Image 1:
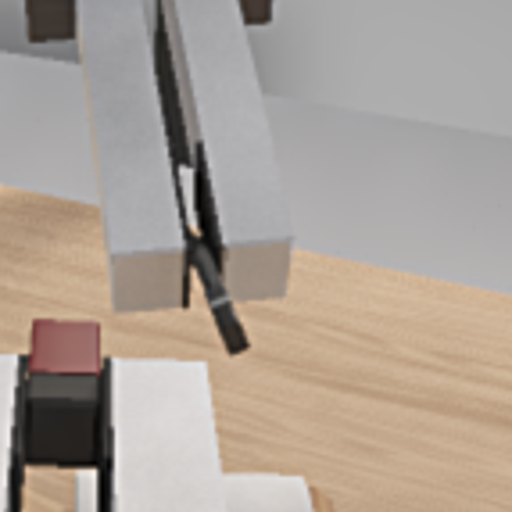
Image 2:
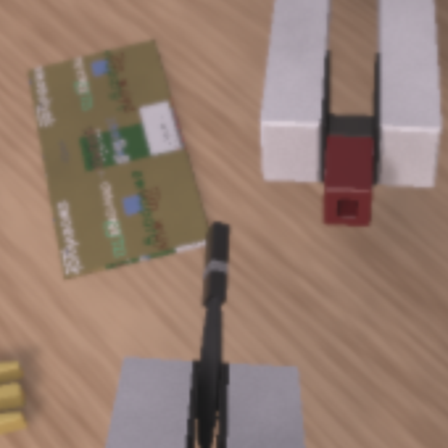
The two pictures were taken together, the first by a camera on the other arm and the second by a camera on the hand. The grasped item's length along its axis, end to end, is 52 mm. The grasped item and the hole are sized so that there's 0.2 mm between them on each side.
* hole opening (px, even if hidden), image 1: [64, 352]
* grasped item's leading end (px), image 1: [235, 339]
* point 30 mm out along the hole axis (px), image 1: [67, 266]
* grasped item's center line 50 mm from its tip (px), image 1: [193, 240]
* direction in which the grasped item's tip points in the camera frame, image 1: [0.05, 0.28, -0.96]
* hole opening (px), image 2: [347, 209]
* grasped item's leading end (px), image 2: [218, 228]
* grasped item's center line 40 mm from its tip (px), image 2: [208, 401]
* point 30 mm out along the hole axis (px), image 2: [341, 323]
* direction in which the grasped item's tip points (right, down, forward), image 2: [0.06, -0.85, 0.53]
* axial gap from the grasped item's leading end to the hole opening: 7 mm
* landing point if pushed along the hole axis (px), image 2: [221, 205]
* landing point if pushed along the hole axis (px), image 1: [239, 360]

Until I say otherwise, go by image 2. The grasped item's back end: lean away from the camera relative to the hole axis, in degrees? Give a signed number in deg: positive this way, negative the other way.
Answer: 7

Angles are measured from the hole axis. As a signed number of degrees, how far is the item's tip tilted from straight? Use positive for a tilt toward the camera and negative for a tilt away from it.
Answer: +7°

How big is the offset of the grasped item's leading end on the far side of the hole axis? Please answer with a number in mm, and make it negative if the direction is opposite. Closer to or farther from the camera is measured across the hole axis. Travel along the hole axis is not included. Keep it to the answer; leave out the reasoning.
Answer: 3

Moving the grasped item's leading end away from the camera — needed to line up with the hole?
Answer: no

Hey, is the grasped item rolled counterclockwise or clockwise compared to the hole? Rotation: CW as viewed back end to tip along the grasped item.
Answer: clockwise

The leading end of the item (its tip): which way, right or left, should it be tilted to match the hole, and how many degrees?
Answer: Right, 4°

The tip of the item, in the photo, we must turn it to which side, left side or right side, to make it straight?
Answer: right

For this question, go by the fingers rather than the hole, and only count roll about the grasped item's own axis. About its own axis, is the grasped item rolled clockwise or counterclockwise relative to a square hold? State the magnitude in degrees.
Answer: Unclear from this view: somewhere between 38 deg clockwise and 10 deg clockwise. A closer look or another angle would help.

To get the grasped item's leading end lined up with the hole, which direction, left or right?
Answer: right

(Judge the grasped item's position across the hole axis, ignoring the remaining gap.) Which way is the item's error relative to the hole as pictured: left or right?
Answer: Left

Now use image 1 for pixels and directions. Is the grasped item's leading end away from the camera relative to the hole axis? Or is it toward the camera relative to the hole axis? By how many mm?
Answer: away, 4 mm

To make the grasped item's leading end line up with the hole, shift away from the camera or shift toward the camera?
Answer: toward
